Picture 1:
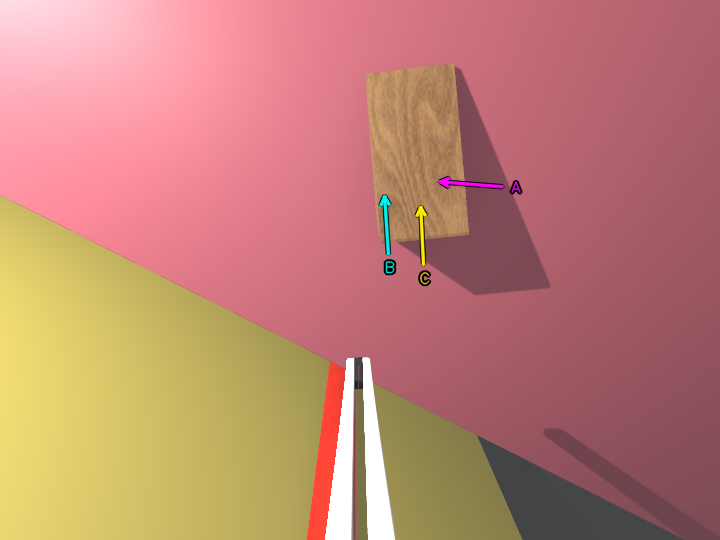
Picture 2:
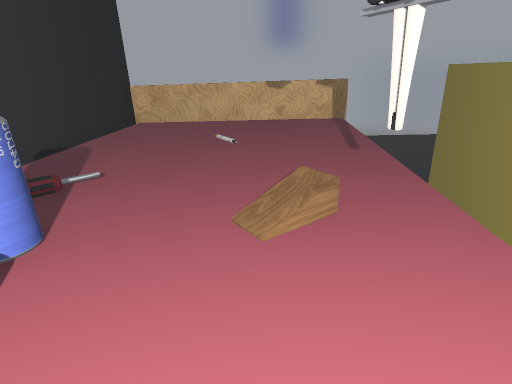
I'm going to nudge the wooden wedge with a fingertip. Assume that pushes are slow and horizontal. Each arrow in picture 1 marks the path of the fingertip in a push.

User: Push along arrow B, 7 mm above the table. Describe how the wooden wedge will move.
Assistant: It slides, and turns clockwise by about 20° (seen from above).
